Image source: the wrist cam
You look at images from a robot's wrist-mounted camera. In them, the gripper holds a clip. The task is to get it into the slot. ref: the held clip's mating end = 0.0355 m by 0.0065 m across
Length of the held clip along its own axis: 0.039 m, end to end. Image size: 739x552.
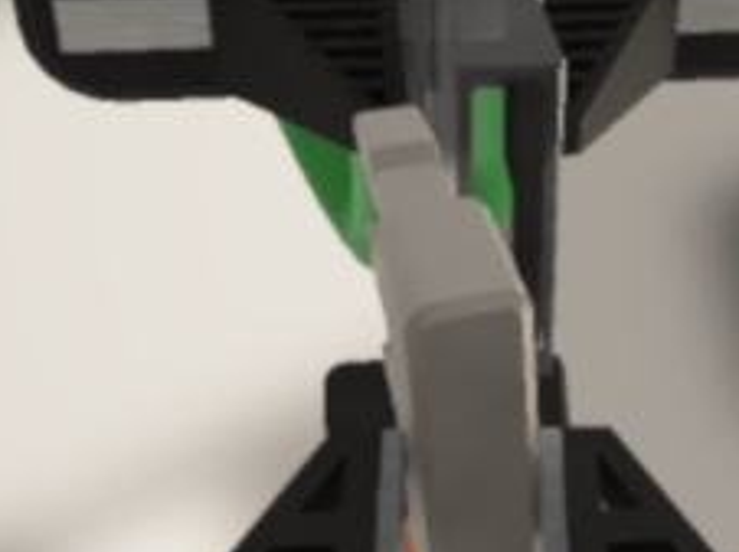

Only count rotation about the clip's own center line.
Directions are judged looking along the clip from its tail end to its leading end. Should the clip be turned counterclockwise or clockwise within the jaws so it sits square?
Clockwise

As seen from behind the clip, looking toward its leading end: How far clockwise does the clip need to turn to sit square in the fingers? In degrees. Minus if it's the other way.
4

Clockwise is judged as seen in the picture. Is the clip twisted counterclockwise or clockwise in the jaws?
Counterclockwise

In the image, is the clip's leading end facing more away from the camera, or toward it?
Away

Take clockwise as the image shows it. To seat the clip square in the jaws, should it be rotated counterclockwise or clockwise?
Clockwise
